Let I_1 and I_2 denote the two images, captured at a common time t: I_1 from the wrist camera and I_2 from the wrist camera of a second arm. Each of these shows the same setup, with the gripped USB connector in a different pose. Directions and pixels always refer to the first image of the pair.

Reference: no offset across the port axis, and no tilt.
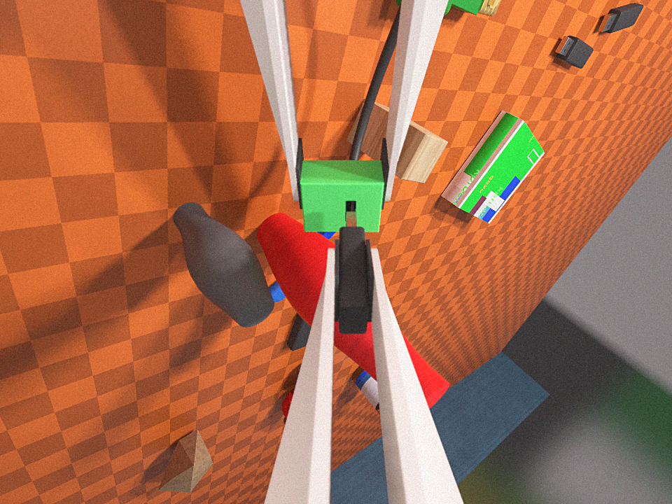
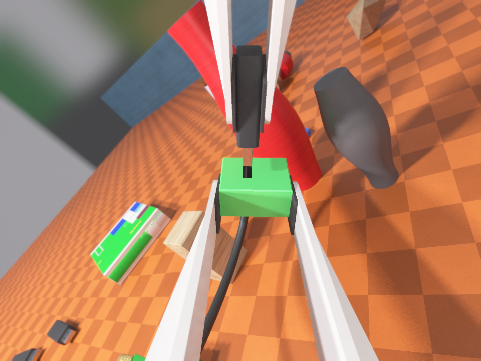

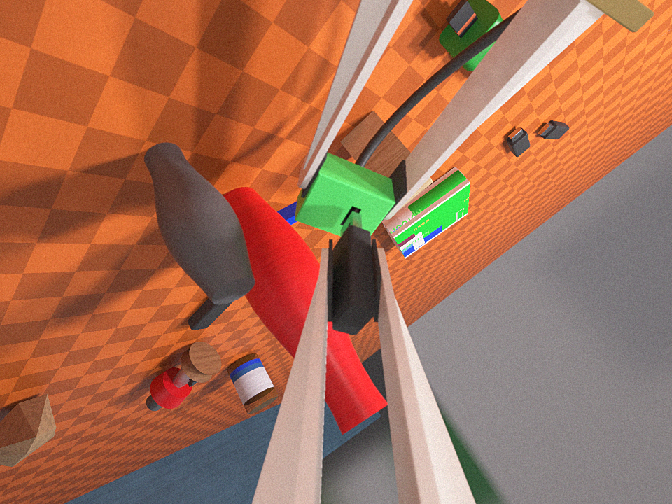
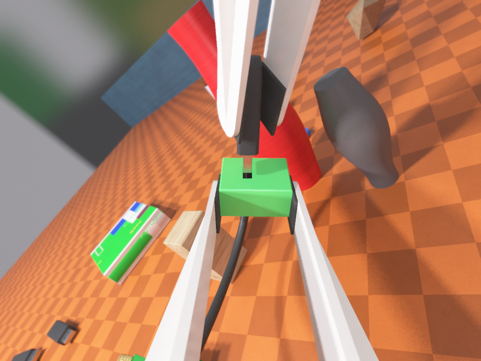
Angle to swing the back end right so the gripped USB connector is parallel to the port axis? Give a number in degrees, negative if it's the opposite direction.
0
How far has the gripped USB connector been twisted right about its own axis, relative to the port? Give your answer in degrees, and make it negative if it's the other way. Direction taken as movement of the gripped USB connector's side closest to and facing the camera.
0
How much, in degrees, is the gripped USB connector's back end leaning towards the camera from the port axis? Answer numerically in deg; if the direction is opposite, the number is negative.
0
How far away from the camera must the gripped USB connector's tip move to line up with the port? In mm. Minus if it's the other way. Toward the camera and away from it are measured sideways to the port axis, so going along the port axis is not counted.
0.0
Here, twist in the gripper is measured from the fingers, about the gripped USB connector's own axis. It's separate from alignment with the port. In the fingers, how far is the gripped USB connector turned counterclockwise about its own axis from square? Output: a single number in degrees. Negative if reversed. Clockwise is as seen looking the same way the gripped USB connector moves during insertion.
-25
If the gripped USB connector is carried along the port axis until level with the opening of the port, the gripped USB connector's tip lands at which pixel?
(350, 217)
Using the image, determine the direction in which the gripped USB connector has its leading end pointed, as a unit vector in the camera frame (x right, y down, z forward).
[0.02, -0.72, 0.70]

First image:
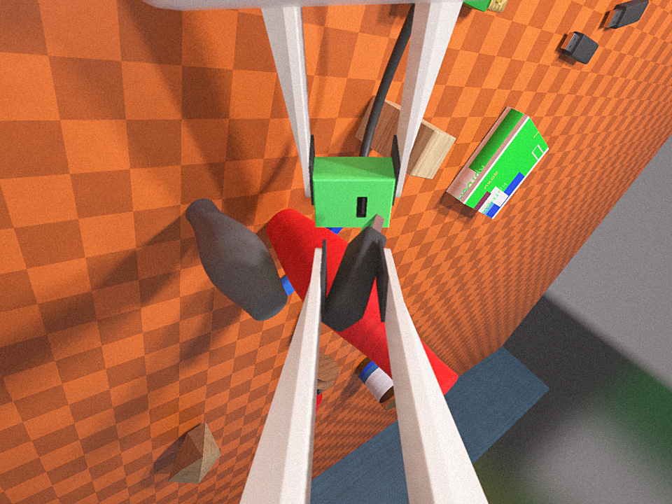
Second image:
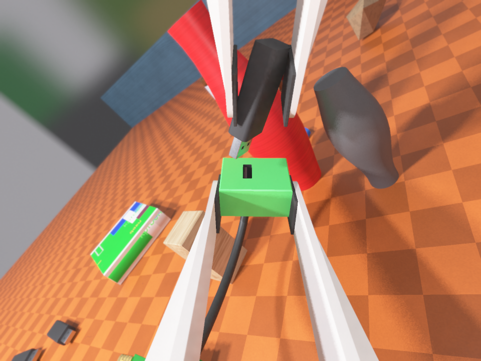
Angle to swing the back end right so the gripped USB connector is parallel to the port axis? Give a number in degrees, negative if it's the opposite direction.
16
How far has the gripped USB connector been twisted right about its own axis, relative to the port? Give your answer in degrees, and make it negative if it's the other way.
32
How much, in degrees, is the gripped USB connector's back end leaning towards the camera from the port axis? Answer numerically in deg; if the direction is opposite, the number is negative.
2
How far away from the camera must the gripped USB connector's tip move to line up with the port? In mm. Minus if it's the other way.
0.3
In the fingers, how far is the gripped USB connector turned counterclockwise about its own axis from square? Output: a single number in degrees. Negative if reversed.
-32
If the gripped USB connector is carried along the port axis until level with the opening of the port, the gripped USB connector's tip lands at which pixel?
(371, 206)
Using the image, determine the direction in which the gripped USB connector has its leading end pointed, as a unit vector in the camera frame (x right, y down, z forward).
[0.29, -0.69, 0.67]

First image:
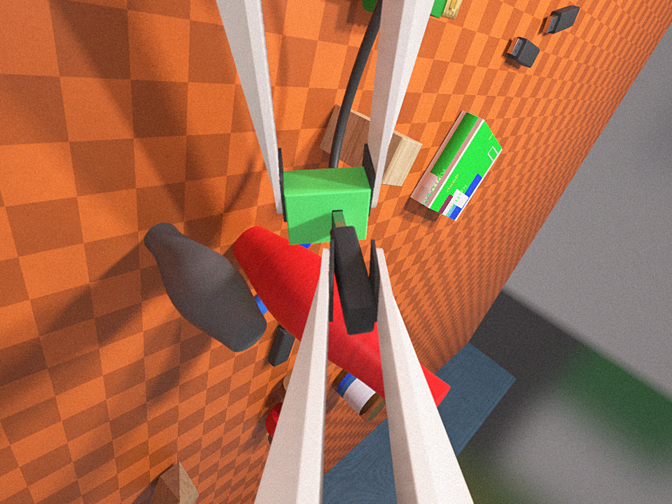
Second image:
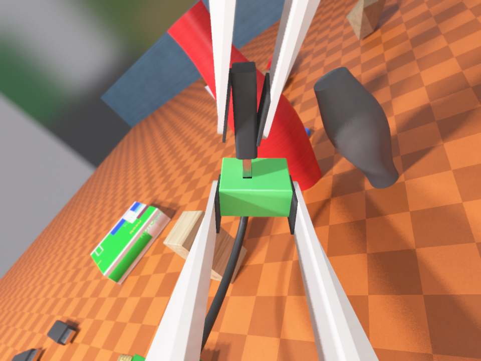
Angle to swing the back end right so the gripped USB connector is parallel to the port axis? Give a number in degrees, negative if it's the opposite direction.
-2
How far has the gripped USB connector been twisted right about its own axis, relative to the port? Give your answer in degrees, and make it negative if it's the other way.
-1
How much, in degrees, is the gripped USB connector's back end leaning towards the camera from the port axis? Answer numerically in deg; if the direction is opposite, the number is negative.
-3
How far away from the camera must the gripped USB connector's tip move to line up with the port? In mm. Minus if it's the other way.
0.0
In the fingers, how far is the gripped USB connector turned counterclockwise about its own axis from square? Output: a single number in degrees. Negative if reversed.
0
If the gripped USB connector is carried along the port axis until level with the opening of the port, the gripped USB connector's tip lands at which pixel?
(337, 220)
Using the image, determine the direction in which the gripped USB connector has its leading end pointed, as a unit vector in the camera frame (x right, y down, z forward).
[-0.15, -0.73, 0.67]

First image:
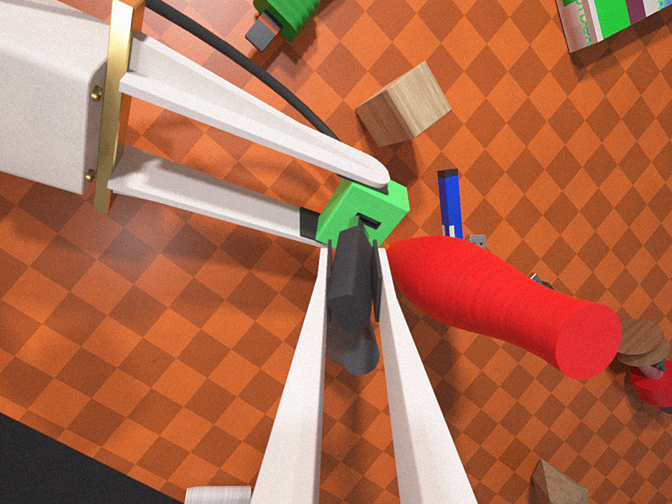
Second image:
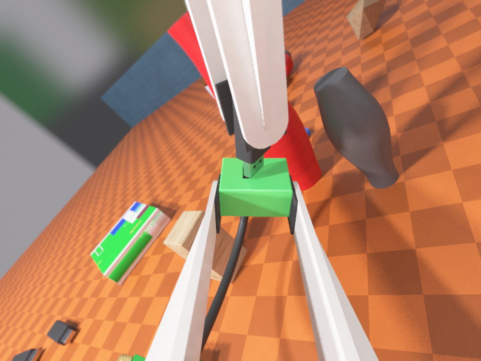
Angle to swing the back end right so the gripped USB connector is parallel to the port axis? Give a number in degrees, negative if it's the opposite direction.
4
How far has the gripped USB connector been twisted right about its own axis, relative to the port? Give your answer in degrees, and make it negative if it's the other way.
36
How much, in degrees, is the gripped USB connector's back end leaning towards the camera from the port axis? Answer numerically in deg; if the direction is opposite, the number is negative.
4
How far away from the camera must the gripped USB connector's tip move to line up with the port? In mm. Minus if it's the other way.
-1.9
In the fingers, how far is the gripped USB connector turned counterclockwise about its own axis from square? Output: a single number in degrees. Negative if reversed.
26
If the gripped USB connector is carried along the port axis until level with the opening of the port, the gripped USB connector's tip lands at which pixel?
(359, 224)
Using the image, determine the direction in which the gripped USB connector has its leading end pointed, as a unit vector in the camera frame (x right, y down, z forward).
[0.13, -0.62, 0.77]
